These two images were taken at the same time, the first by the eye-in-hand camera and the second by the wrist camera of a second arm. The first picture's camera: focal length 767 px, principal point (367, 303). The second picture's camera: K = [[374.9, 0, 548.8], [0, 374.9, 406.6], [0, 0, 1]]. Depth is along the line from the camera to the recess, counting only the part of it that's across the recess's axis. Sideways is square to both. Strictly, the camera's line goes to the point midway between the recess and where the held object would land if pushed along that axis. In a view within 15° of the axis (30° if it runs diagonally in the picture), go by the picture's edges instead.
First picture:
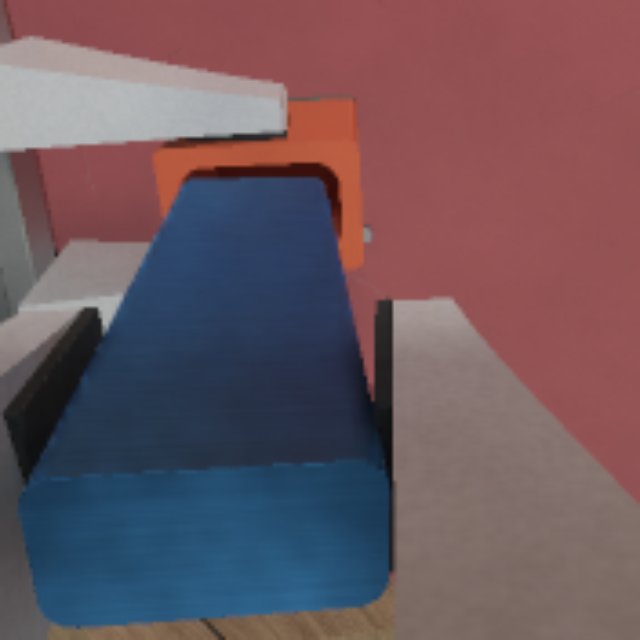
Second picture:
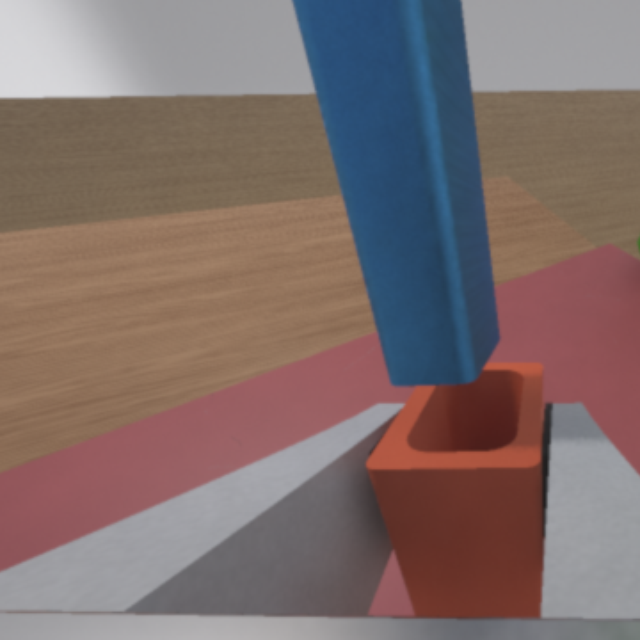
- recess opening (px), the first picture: (262, 211)
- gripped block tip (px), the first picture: (254, 214)
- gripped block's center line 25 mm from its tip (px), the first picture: (248, 265)
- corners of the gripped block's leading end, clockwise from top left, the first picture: (178, 179), (325, 176), (327, 247), (185, 251)
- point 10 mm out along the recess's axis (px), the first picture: (256, 230)
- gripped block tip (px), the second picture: (453, 357)
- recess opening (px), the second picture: (473, 403)
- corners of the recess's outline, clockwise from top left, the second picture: (444, 370), (525, 369), (515, 451), (397, 452)
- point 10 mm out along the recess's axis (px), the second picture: (466, 347)
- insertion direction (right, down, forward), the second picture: [0.01, 0.87, 0.50]
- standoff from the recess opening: 8.4 mm
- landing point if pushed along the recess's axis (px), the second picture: (460, 403)
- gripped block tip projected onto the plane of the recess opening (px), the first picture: (260, 198)
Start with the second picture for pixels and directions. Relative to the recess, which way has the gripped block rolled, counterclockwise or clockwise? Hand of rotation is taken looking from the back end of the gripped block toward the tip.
clockwise
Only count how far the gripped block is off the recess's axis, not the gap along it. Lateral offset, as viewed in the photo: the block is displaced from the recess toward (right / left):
Left
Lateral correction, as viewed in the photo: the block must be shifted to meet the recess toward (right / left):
Right
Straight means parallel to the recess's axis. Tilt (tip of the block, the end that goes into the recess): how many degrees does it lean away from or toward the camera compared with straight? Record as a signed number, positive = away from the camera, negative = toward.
-5°
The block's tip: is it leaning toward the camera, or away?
toward
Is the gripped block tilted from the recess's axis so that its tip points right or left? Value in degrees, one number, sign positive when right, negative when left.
1
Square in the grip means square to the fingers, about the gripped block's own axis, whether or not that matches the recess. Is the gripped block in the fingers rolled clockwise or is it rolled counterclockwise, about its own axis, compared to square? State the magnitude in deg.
2° clockwise
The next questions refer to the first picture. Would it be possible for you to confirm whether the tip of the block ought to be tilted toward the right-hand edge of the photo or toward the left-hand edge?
It ought to be tilted toward the right-hand edge.
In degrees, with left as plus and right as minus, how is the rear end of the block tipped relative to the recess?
-3°
